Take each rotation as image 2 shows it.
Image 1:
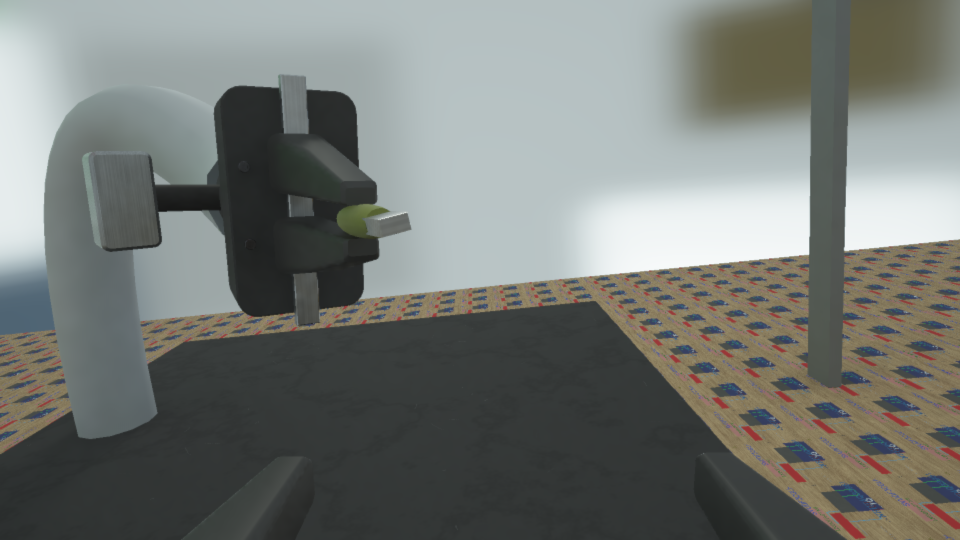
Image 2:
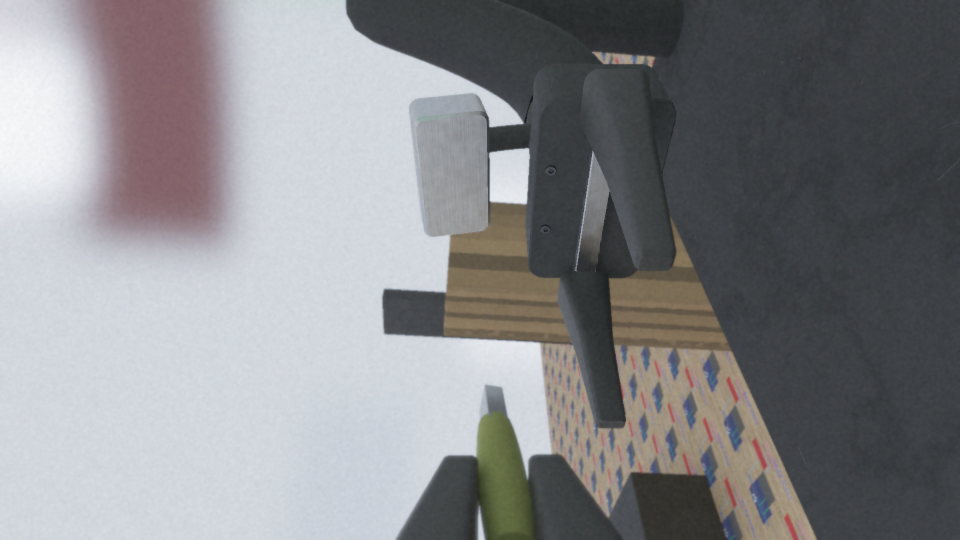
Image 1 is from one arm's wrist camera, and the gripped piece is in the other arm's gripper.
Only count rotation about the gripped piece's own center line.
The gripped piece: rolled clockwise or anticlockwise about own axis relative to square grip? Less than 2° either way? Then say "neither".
clockwise

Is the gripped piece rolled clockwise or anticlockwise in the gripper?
clockwise
